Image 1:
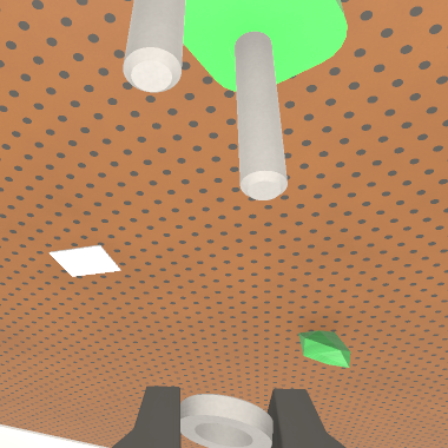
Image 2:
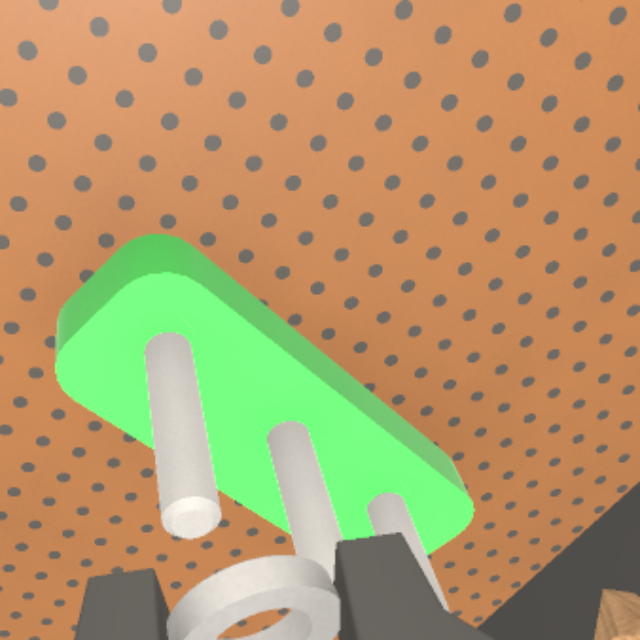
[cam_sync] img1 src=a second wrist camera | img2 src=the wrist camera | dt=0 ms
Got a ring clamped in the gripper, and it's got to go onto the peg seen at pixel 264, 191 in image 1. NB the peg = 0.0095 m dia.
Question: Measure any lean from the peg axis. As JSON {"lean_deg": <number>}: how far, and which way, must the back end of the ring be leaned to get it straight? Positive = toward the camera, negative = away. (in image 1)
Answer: {"lean_deg": -7}
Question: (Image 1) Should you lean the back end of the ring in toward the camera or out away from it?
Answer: away
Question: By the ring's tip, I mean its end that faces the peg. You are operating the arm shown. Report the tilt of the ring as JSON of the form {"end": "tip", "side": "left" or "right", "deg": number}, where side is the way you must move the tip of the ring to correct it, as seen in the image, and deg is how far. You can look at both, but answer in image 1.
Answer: {"end": "tip", "side": "left", "deg": 8}
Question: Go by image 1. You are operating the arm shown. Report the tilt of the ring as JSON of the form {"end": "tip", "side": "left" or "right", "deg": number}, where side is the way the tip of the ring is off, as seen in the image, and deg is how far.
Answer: {"end": "tip", "side": "right", "deg": 8}
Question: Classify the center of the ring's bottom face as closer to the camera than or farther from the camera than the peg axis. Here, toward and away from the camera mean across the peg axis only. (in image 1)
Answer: Farther
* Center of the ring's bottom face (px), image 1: (226,414)
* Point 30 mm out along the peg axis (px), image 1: (275,336)
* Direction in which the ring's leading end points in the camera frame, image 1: [0.21, -0.69, 0.69]
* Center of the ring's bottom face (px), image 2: (248,608)
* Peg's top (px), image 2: (192,524)
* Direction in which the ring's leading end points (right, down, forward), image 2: [-0.30, -0.66, 0.69]
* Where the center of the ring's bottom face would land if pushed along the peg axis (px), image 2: (208,394)
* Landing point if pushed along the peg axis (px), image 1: (223,253)
